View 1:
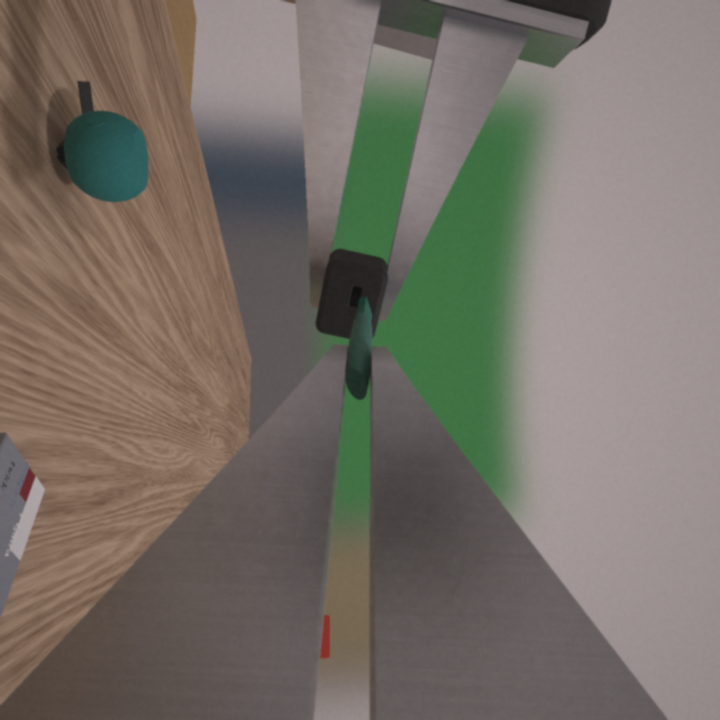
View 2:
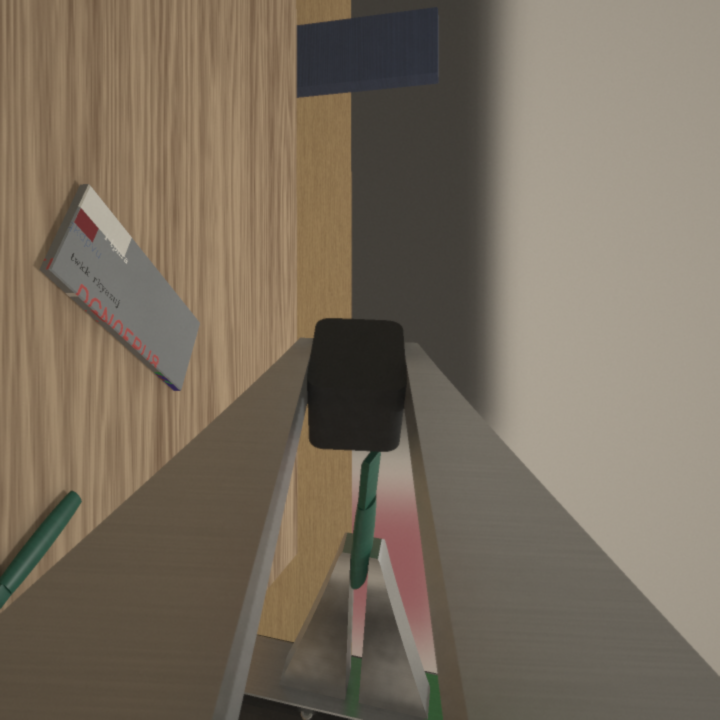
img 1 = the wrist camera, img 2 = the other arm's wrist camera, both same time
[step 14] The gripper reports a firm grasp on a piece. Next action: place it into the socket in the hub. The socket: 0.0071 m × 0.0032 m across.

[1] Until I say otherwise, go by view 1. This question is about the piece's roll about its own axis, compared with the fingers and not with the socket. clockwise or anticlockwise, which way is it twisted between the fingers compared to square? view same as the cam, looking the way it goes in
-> anticlockwise

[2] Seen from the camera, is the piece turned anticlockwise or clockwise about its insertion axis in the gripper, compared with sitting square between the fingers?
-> Anticlockwise

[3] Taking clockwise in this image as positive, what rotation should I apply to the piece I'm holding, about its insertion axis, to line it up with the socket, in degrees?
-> +29°
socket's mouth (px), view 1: (355, 297)
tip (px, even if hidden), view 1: (365, 305)
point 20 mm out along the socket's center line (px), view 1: (353, 316)
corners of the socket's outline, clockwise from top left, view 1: (352, 285), (362, 287), (357, 308), (348, 306)
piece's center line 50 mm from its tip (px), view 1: (357, 372)
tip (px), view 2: (371, 455)
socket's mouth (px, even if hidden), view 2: (359, 423)
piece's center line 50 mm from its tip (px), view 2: (359, 569)
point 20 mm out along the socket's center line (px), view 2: (356, 479)
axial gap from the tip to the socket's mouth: 10 mm
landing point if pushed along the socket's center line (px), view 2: (373, 426)
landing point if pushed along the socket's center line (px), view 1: (366, 296)

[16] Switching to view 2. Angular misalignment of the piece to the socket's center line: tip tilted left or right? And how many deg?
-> right, 1 degree

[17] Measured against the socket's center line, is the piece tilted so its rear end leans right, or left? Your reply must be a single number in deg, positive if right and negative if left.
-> -1
